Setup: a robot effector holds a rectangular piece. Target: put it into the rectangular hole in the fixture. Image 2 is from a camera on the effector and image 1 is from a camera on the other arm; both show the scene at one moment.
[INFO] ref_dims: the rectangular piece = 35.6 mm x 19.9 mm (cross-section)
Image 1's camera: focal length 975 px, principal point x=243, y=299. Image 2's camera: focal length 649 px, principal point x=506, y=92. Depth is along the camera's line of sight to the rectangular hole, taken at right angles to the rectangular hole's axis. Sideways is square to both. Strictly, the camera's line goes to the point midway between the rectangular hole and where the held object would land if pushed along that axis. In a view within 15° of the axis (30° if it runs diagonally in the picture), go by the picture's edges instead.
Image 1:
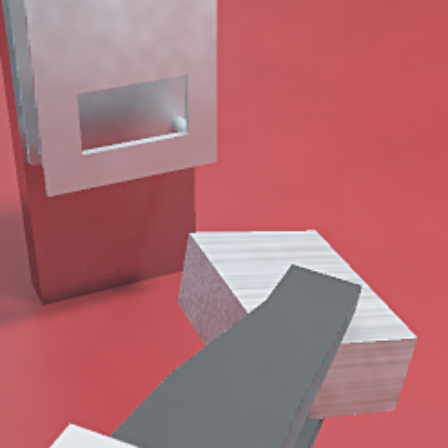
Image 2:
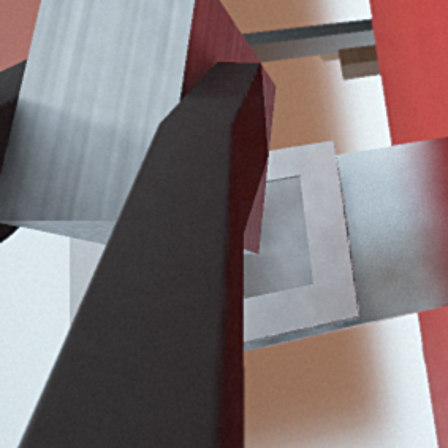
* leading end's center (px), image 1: x=247, y=265
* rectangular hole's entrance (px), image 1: x=134, y=114
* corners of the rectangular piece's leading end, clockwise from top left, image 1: x=189, y=232, x=315, y=230, x=299, y=296, x=177, y=302
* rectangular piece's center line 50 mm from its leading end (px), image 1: x=334, y=376
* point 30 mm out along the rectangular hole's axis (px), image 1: x=168, y=156
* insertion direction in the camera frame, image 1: [-0.42, -0.55, 0.72]
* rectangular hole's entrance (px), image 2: x=273, y=234
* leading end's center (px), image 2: x=218, y=166
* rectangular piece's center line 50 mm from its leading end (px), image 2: x=108, y=88
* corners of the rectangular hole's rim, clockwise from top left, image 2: x=234, y=186, x=299, y=175, x=313, y=284, x=244, y=298
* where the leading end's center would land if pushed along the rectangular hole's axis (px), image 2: x=281, y=235
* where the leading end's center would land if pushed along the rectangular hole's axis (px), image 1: x=133, y=122

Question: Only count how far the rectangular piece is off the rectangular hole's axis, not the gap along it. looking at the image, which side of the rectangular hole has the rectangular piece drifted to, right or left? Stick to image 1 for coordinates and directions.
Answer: left

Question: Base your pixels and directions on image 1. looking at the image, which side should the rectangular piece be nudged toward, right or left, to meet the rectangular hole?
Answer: right

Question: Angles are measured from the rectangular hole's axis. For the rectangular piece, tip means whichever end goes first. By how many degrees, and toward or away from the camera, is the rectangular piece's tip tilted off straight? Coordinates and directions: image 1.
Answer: 4 degrees, away from the camera.

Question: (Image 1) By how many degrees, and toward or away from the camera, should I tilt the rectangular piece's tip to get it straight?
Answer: 4 degrees, toward the camera.

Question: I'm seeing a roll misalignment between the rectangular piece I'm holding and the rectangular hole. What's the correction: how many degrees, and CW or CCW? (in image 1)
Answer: 12° CCW

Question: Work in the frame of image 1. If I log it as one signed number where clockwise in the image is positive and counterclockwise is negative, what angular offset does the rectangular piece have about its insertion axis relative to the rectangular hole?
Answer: 12°

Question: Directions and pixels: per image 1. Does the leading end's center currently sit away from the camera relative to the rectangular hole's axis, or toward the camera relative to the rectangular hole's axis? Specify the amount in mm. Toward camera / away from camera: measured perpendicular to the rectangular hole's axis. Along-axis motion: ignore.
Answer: away, 1.6 mm
